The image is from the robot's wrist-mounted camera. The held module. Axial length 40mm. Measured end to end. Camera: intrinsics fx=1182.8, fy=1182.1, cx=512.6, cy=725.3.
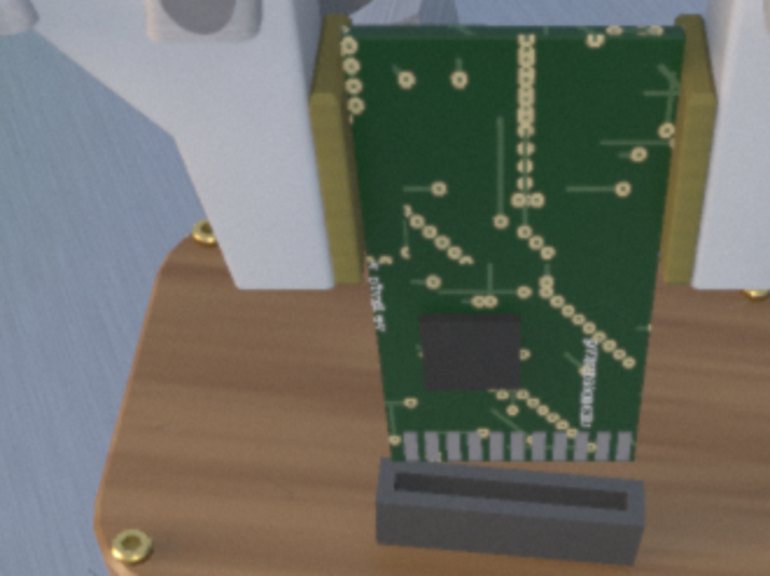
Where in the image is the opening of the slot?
(512, 491)

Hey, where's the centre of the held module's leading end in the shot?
(512, 457)

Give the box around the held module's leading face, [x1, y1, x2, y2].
[391, 451, 633, 463]

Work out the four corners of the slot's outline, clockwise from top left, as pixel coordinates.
(396, 471), (627, 492), (627, 511), (394, 490)

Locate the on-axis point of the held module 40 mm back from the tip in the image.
(513, 29)

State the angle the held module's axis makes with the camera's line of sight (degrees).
44 deg

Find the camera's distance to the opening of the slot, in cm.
12.4 cm

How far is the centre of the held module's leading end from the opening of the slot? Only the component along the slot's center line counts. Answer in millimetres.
7.7 mm

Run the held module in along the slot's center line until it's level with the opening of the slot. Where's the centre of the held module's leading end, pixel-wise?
(506, 507)

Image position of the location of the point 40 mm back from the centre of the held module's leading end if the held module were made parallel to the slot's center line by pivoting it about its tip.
(561, 54)

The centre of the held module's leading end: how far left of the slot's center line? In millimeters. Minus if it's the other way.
+0.3

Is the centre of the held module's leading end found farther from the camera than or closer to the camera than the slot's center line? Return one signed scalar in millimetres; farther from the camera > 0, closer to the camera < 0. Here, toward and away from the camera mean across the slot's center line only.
-2.2

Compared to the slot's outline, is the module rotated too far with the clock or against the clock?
against

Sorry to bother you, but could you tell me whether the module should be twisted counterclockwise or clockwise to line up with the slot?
Clockwise

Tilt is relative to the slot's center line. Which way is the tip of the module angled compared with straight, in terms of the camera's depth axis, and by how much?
Toward the camera, 3°

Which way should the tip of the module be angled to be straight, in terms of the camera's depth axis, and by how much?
Away from the camera, 3°

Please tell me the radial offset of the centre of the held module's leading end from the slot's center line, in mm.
2.2 mm
